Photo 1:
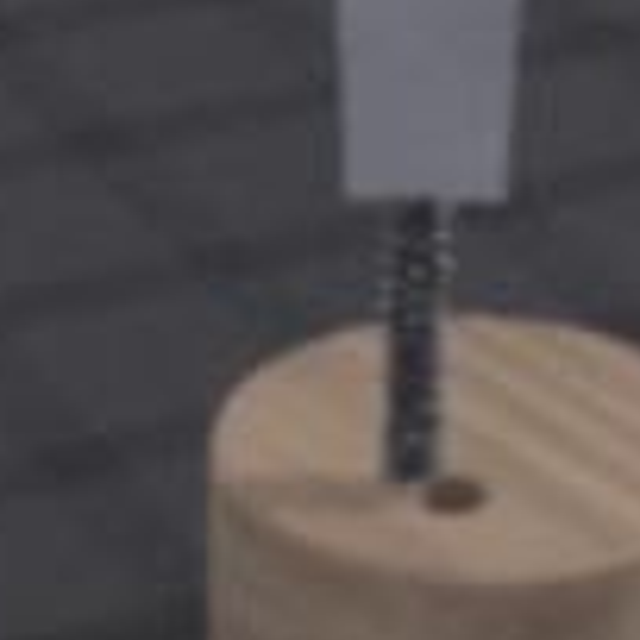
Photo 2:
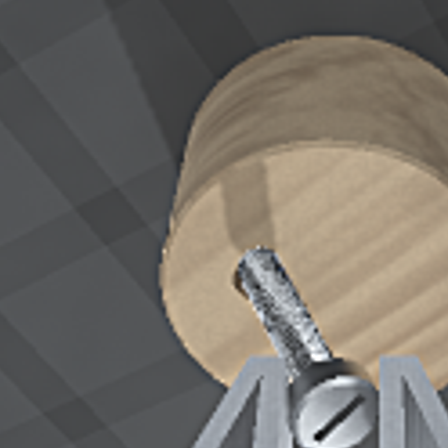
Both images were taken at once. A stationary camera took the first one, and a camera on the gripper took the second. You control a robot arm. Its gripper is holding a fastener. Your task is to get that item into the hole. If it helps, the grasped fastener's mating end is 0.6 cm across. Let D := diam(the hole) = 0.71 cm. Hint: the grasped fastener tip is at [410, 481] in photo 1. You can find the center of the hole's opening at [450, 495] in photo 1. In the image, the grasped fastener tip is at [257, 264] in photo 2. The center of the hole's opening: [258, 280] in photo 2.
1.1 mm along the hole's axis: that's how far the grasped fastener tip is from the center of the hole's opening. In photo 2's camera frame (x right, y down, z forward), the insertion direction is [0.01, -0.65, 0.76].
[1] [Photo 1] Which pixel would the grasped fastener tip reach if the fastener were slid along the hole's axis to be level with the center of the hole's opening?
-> [410, 492]
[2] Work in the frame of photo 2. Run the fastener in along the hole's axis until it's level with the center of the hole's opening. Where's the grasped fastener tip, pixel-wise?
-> [258, 259]
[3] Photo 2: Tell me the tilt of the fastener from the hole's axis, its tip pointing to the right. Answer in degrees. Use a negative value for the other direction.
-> -20
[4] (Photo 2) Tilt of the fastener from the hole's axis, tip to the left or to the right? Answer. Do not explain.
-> Left
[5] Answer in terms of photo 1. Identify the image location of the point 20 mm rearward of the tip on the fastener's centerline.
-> [415, 253]
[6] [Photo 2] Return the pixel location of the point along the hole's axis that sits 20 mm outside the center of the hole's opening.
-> [246, 374]
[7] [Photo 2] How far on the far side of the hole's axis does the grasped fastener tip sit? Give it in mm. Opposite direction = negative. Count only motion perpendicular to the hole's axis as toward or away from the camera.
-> -3.5
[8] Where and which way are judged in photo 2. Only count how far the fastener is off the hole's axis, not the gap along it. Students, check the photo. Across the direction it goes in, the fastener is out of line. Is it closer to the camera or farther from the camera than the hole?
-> Closer
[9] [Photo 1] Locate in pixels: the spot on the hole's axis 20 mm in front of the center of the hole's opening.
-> [455, 291]
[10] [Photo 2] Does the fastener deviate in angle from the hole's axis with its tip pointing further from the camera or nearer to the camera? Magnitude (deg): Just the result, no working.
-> Further, 4 deg
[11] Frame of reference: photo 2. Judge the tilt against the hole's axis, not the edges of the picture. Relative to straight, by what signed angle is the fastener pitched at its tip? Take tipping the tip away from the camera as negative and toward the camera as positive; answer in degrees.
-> -4°
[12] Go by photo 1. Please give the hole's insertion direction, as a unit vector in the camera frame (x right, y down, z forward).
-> [-0.02, 0.95, 0.32]
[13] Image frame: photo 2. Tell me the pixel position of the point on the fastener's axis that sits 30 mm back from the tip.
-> [329, 400]
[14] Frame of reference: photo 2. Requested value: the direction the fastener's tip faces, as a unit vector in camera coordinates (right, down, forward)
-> [-0.35, -0.60, 0.72]
